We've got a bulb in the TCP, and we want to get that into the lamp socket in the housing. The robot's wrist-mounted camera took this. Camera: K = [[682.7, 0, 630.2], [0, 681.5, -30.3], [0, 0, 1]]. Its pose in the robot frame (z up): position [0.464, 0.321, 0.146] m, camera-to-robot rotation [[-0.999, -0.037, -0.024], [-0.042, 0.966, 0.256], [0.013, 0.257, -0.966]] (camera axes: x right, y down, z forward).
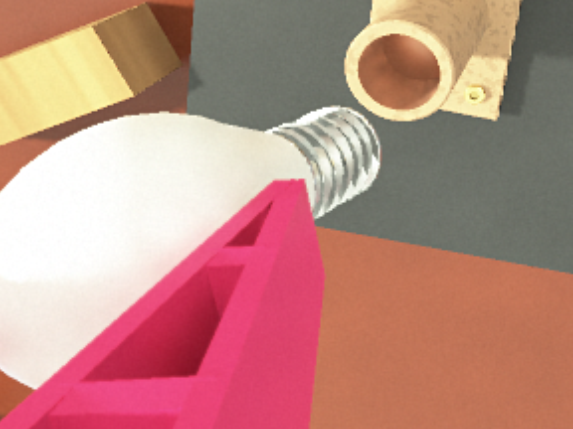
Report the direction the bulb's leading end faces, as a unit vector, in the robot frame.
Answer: [-0.32, 0.15, -0.94]
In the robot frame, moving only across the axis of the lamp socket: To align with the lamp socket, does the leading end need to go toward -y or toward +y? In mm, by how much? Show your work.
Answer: Move to the right ≈ -0.5 mm, along [-1.00, -0.04, 0.00]
Move toward the bottom of the picture ≈ -0.3 mm, along [-0.04, 1.00, 0.00]
y: -0.5 × -0.04 + -0.3 × 1.0 = -0.3 mm
Final answer: 0.3 mm -y
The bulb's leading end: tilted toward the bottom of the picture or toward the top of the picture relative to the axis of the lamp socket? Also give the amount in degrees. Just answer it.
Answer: 9 degrees down
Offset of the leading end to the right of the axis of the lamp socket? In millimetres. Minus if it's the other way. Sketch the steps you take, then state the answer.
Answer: Leading end at [345, 148], lamp socket at [399, 72]
Gap along the axis ≈ 23.6 mm
Pushed straight in, it lands at [402, 74]
Its miss has a component of 3.0 px to the right
Scale that way ≈ 6.2 px/mm
Offset = 3.0 / 6.2 = 0.5 mm
Final answer: +0.5
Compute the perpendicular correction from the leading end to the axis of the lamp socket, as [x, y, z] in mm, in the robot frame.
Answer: [0.5, -0.3, 0.0]
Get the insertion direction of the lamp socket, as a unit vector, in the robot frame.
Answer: [0.00, 0.00, -1.00]
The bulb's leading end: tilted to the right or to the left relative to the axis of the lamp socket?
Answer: Right
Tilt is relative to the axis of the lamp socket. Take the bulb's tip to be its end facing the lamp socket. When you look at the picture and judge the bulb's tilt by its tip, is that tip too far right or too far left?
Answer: The tip is too far right.
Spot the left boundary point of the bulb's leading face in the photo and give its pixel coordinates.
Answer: [309, 144]
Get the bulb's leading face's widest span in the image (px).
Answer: 89
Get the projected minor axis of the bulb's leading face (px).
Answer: 71
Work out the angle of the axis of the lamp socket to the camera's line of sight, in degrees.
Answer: 29
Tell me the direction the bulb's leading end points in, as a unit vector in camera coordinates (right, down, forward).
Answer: [0.30, -0.09, 0.95]
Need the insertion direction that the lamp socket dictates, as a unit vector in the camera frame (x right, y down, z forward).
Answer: [-0.01, -0.26, 0.97]
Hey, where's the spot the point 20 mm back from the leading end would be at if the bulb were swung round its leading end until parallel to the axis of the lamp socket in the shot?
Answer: [267, 250]
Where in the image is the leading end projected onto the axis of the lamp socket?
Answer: [341, 146]
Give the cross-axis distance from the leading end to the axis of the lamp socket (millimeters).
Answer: 0.6
